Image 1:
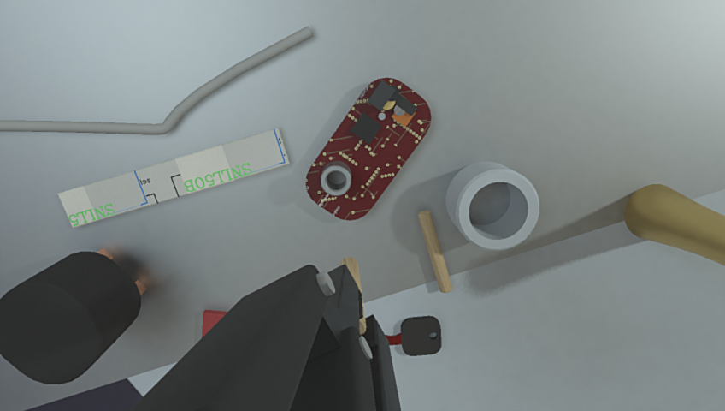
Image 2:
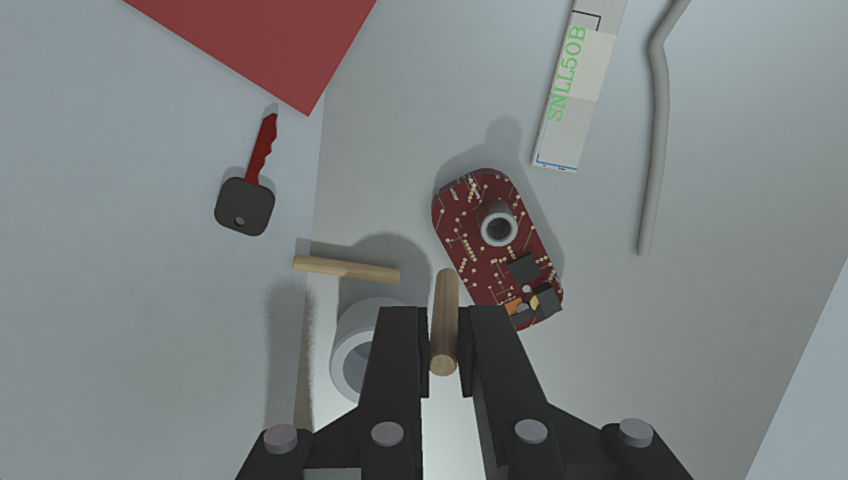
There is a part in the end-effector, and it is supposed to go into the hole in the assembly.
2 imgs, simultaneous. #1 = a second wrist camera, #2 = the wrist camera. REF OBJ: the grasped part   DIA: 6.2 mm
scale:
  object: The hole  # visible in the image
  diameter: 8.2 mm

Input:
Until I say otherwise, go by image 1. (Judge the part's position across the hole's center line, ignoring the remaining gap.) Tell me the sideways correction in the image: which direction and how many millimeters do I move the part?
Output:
Left, 5.7 mm

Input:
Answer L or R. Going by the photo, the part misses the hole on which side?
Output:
R

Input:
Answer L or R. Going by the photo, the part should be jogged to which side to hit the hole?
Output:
L

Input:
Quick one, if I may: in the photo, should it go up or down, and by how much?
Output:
Up, 20.5 mm
